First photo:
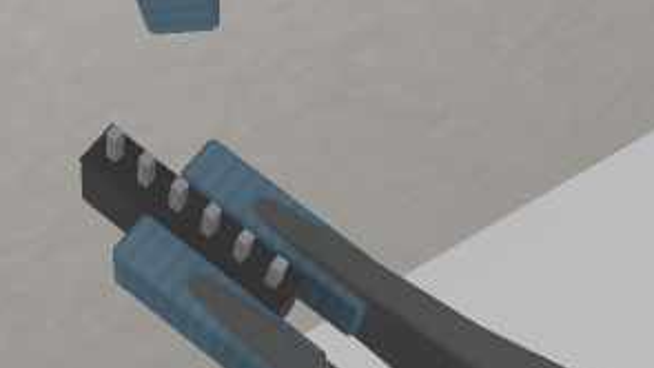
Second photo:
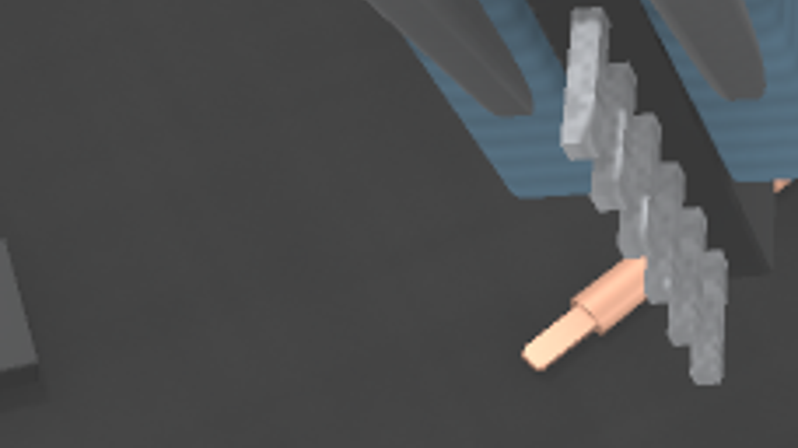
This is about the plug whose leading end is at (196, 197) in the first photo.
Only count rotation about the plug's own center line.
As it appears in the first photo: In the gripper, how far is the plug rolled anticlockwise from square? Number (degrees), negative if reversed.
0
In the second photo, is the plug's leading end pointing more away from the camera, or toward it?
Toward
